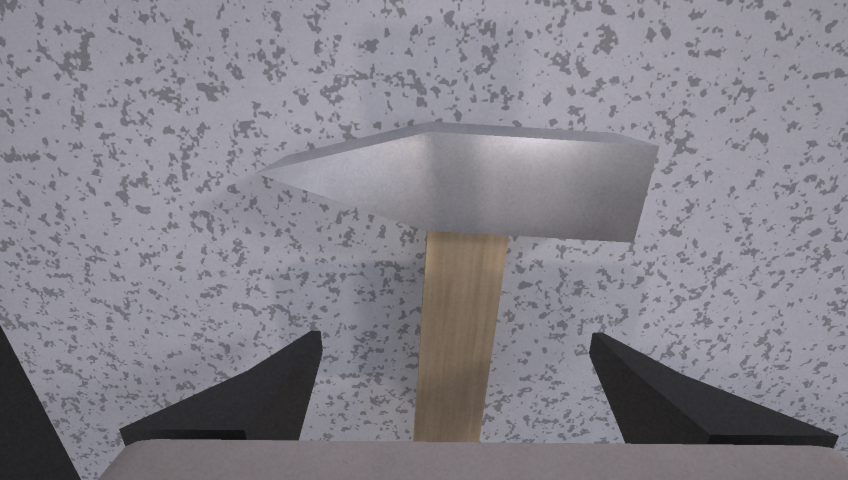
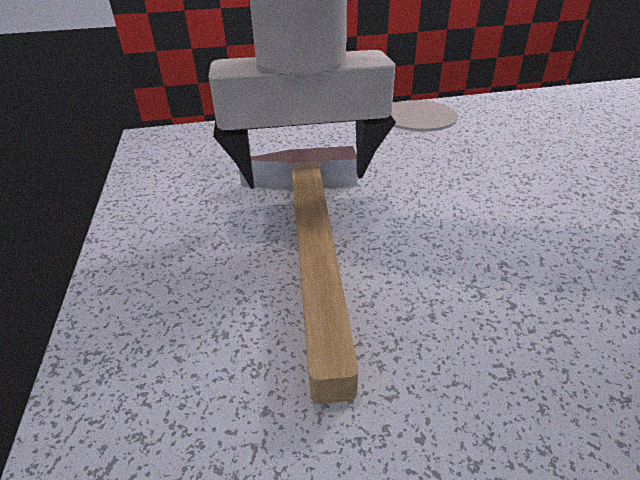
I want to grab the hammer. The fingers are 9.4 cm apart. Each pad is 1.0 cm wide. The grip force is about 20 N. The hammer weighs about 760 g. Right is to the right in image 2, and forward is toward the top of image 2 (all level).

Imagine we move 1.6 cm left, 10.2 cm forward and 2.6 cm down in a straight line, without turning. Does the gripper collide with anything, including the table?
Yes
